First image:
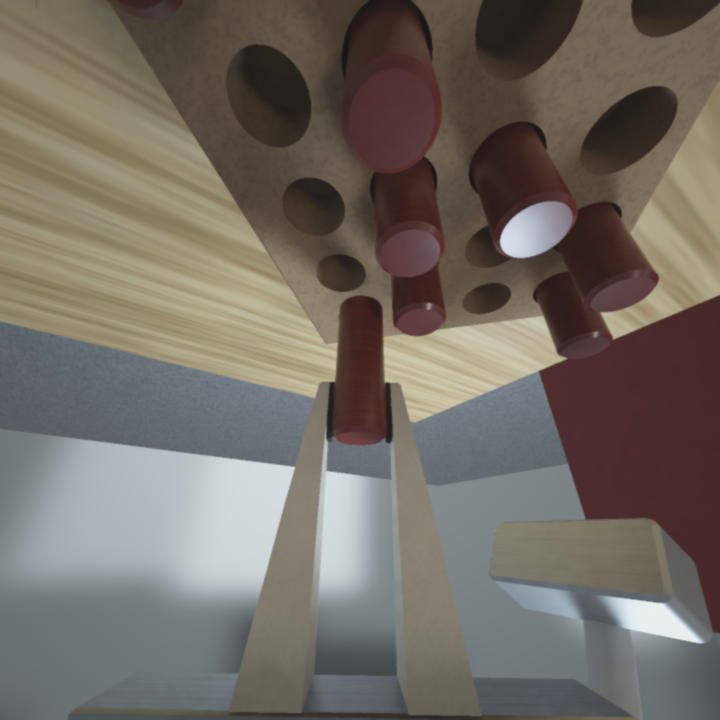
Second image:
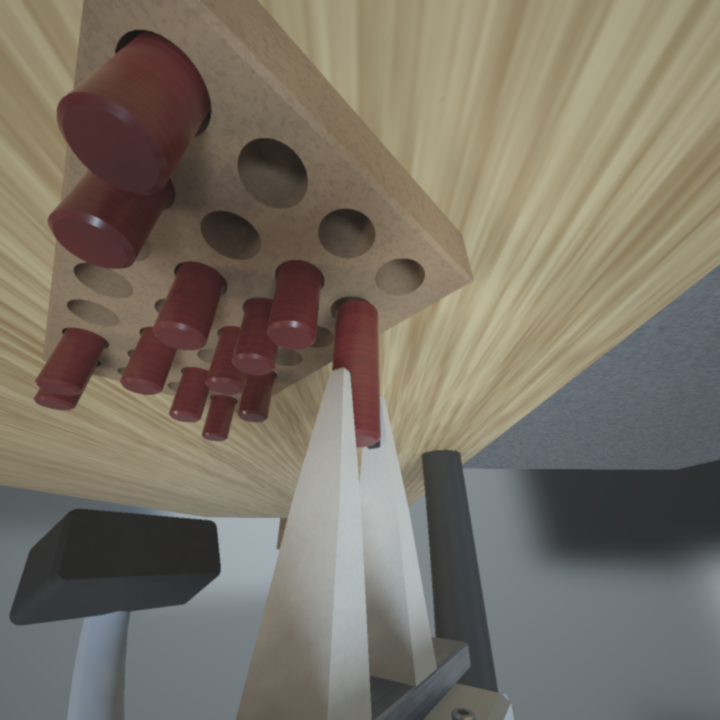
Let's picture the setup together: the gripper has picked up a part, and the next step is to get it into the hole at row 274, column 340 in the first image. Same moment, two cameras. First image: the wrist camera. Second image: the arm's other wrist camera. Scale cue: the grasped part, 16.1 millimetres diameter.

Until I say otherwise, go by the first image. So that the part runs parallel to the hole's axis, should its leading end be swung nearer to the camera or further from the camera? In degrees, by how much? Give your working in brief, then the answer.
Leading end at [361, 307]
30 mm back along its center line: [360, 379]
If it were straight, that would be at [359, 379]
The difference has a component of 0.3 px nearer to the camera
At about 1.41 px/mm, that's 0.3 / 1.41 = 0.2 mm
Its rear end leans asin(0.2 / 30) = 0° that way
=> 0°
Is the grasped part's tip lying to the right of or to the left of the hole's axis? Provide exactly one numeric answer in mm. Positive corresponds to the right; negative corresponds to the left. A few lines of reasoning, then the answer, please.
Leading end at [361, 307], hole at [340, 274]
Gap along the axis ≈ 9.3 mm
Pushed straight in, it lands at [361, 289]
Its miss has a component of 21.3 px to the right
Scale that way ≈ 2.64 px/mm
Offset = 21.3 / 2.64 = 8.1 mm
=> +8.1
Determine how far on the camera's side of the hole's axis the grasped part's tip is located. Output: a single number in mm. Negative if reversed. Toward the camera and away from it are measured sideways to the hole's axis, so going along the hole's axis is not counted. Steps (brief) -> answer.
The first image: leading end at [361, 307], hole at [340, 274]
The second image: leading end at [357, 312], hole at [352, 311]
Let g be the gap along the axis, d the offset away from the first image's camera, and s the offset to the right in the first image
s ≈ 8.1 mm
In the first image it looks 11.3 mm out along the axis: 0.69 g + 0.72 d - 0.04 s = 11.3
In the second image it looks 0.4 mm out along the axis: 0.77 g - 0.33 d - 0.55 s = 0.4
Solving: g = 9.4 mm, d = 7.2 mm
=> -7.2
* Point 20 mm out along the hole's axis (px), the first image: [337, 317]
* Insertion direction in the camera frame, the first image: [0.02, -0.86, 0.51]
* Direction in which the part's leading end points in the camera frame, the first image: [0.01, -0.86, 0.51]
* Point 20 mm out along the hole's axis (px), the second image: [351, 350]
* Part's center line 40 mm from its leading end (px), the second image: [354, 411]
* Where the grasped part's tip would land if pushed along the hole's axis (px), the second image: [357, 294]
